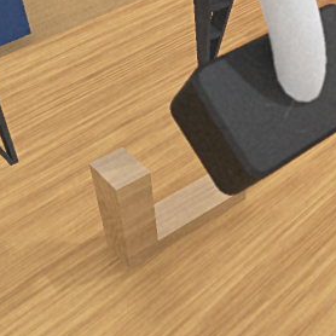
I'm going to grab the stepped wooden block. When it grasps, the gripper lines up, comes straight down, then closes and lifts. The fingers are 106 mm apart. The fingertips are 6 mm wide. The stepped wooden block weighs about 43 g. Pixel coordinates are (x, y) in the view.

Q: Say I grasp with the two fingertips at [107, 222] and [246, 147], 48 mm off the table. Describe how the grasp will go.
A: It's held firmly, and lifts cleanly.
